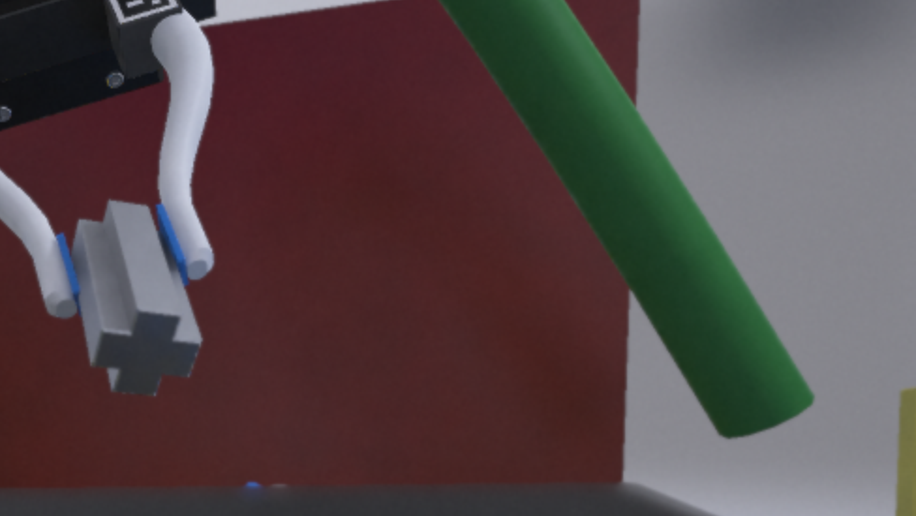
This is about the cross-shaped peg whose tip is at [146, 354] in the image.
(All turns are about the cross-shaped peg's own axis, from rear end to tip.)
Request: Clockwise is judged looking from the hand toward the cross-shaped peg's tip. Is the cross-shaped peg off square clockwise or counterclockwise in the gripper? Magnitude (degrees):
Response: 26 degrees counterclockwise
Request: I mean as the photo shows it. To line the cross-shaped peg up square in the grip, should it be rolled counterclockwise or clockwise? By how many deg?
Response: 26 degrees counterclockwise
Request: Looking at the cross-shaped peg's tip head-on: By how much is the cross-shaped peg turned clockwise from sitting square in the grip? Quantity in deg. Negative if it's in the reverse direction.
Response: 26
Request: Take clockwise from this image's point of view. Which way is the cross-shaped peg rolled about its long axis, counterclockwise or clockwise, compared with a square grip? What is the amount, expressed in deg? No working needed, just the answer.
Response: 26 degrees clockwise
